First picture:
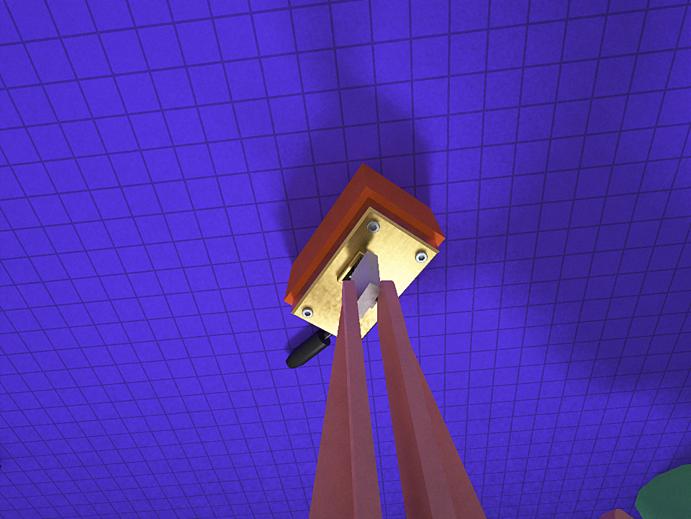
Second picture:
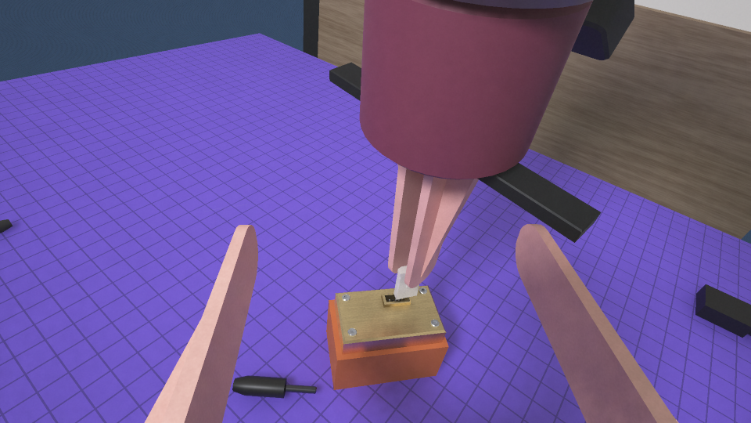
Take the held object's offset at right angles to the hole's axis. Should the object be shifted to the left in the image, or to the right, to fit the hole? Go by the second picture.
It should be shifted to the left.

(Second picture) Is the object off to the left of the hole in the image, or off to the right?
It's off to the right.

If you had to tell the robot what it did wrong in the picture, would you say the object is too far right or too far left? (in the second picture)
I'd say it's too far right.

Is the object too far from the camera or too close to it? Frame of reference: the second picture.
Too far from the camera, by 2 mm.

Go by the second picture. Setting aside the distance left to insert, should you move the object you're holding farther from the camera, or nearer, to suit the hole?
Nearer

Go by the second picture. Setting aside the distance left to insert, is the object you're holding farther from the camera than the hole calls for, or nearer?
Farther

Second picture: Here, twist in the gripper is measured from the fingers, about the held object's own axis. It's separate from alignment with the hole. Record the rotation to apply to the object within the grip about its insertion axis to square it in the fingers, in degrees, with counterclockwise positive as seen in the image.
+26°

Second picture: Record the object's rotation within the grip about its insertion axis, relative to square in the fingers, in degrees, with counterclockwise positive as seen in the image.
-26°

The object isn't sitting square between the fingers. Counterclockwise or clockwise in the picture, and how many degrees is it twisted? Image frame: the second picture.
Clockwise, 26°

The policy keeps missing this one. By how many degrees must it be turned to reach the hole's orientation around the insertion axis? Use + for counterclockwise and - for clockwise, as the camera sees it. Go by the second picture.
-6°

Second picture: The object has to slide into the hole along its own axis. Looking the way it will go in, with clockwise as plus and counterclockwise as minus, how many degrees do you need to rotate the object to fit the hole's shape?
+6°

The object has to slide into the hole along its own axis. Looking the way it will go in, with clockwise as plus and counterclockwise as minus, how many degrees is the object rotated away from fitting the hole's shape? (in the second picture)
-6°
